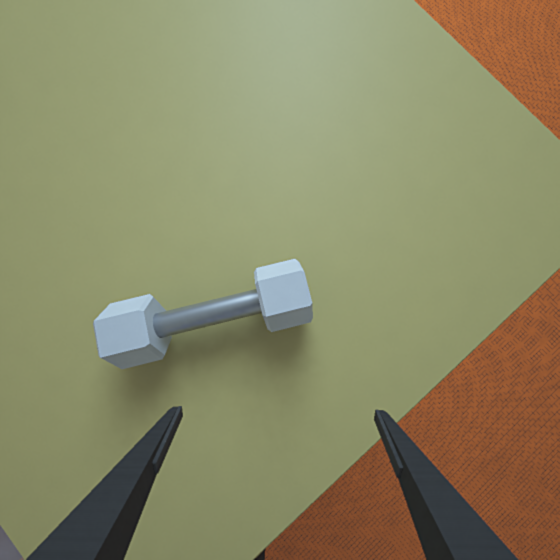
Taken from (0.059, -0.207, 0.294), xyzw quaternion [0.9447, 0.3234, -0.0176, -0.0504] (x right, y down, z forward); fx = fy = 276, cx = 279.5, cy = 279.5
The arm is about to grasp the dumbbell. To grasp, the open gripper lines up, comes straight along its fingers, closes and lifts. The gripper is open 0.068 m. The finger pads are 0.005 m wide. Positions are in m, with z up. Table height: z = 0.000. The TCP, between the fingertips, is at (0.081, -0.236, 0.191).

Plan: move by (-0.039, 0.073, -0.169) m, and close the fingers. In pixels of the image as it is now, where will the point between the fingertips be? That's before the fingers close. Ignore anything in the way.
(294, 263)

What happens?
A finger hits the dumbbell on the way in.

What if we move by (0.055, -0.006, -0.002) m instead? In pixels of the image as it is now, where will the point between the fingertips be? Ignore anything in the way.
(393, 525)

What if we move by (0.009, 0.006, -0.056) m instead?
(298, 376)

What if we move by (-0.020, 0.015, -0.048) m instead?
(266, 332)

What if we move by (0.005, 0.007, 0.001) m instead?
(303, 406)
